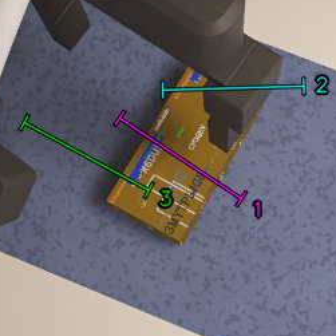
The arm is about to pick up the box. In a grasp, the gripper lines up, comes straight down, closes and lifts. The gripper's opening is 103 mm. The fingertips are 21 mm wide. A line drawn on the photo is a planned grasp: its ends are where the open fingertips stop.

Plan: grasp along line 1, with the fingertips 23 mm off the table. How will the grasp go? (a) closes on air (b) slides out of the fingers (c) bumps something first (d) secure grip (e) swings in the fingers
d
